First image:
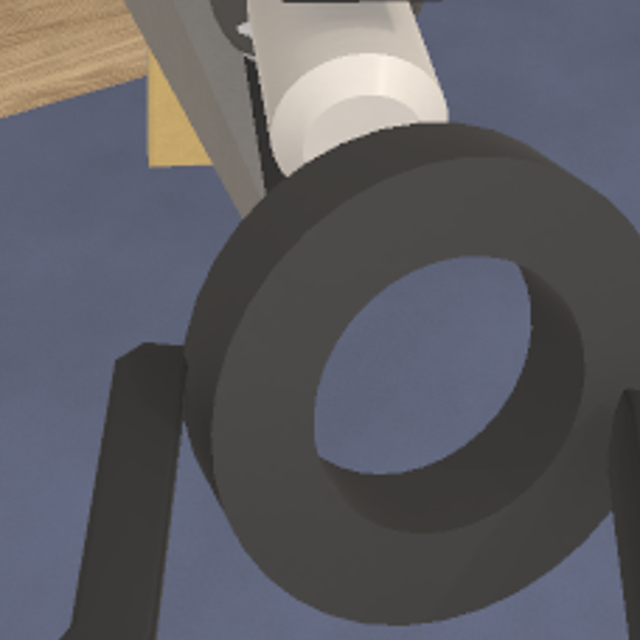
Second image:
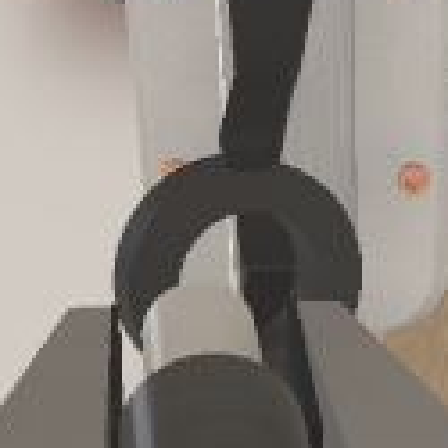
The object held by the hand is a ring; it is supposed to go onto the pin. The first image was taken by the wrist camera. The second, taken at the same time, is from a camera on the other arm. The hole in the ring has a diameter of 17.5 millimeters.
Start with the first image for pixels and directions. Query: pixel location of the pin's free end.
(364,147)

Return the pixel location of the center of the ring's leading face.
(407,345)

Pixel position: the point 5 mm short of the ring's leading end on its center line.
(440,382)

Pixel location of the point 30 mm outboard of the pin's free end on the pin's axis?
(457,489)

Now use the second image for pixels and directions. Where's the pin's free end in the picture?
(197,323)

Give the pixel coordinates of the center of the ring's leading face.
(249,284)

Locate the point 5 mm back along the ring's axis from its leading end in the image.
(234,275)

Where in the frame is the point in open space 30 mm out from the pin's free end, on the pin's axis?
(184,215)

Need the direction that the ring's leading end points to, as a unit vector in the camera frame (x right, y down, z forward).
[0.30, 0.19, -0.94]

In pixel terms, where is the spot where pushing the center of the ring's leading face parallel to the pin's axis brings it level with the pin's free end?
(258,332)

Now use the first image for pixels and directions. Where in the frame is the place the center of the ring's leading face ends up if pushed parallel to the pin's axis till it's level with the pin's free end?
(376,226)

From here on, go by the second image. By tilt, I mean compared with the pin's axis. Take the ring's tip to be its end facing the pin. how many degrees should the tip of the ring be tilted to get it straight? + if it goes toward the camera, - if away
-10°

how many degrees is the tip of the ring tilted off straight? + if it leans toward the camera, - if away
+10°

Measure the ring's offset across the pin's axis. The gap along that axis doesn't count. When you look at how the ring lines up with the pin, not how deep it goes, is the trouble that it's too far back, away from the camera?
Yes

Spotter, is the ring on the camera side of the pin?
No

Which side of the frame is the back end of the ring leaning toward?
Left
